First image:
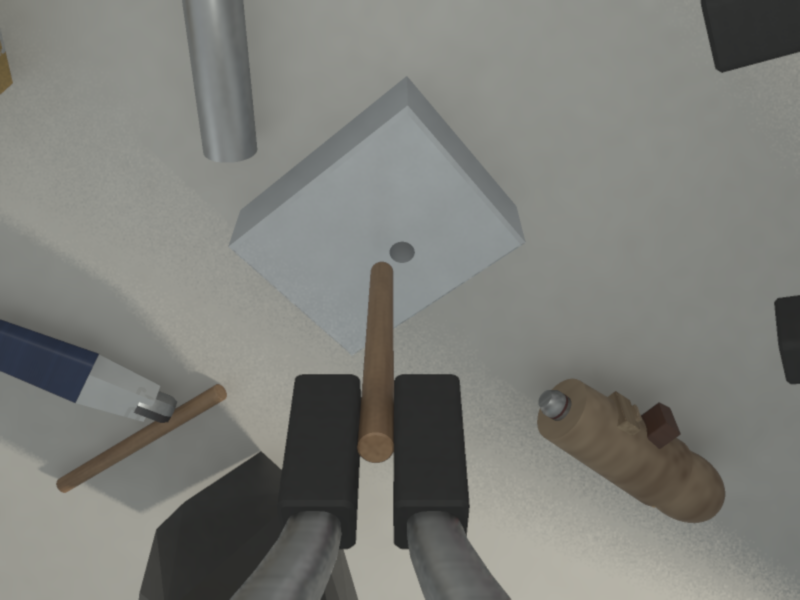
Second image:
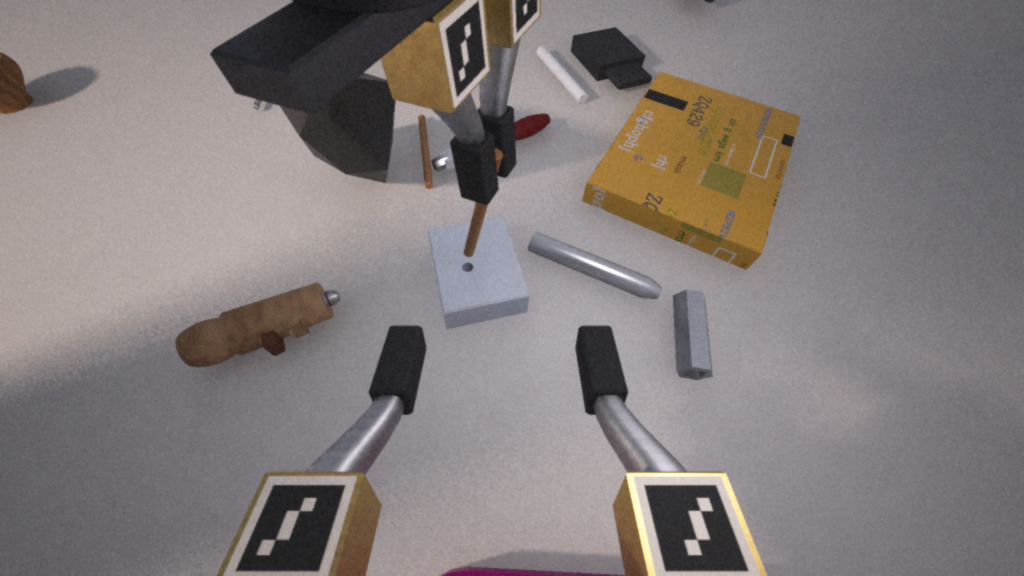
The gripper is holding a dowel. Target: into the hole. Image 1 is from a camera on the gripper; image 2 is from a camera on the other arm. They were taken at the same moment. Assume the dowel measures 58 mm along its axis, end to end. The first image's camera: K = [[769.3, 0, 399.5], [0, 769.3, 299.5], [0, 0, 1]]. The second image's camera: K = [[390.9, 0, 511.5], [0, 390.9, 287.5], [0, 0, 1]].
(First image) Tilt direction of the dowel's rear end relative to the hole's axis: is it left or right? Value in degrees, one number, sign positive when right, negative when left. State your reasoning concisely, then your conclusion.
Leading end at (381, 271)
50 mm back along its center line: (376, 414)
If it were straight, that would be at (375, 483)
The difference has a component of 1.3 px right
At about 7.75 px/mm, that's 1.3 / 7.75 = 0.2 mm
Its rear end leans asin(0.2 / 50) = 0° that way
=> 0
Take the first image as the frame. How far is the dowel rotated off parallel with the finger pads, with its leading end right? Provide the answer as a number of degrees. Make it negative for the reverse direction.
-1
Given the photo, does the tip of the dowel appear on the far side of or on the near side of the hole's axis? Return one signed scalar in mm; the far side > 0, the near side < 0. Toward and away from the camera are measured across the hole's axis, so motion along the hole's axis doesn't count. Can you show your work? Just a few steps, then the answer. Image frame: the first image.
The first image: leading end at (381, 271), hole at (402, 252)
The second image: leading end at (468, 252), hole at (467, 267)
Let g be the gap along the axis, d the offset away from the first image's camera, and s the offset to the right in the first image
s ≈ -3.7 mm
In the first image it looks 3.6 mm out along the axis: 0.54 g + 0.84 d + 0.02 s = 3.6
In the second image it looks 1.1 mm across the axis (right is positive): -0.82 d - 0.58 s = 1.1
Solving: g = 4.8 mm, d = 1.3 mm
=> 1.3
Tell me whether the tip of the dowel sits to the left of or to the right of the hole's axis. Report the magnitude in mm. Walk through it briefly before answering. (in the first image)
Leading end at (381, 271), hole at (402, 252)
Gap along the axis ≈ 4.8 mm
Pushed straight in, it lands at (382, 257)
Its miss has a component of 19.7 px left
Scale that way ≈ 5.27 px/mm
Offset = 19.7 / 5.27 = 3.7 mm
=> left, 3.7 mm
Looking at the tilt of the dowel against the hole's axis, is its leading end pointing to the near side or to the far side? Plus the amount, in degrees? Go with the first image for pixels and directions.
far side, 13°
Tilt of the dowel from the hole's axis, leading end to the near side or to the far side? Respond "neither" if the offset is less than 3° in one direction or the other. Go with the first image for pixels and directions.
far side
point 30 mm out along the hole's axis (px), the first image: (403, 355)
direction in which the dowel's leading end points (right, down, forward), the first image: [-0.01, -0.39, 0.92]
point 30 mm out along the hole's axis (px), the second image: (461, 219)
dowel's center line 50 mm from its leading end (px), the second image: (490, 171)
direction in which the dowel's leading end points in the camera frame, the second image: [-0.23, 0.41, 0.88]
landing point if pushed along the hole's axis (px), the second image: (469, 259)
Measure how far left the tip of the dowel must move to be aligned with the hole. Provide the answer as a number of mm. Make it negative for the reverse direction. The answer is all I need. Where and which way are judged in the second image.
1.1
